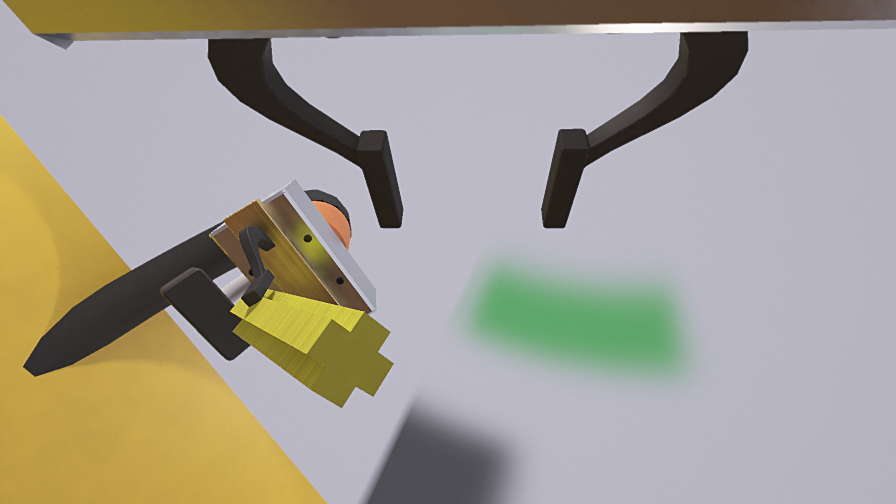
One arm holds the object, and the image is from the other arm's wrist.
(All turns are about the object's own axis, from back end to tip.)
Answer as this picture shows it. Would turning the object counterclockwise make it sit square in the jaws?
No
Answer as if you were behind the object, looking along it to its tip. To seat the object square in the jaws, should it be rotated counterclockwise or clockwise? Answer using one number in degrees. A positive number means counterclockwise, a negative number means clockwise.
13.8
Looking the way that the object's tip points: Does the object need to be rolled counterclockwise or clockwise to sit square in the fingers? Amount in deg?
Counterclockwise, 13.8°
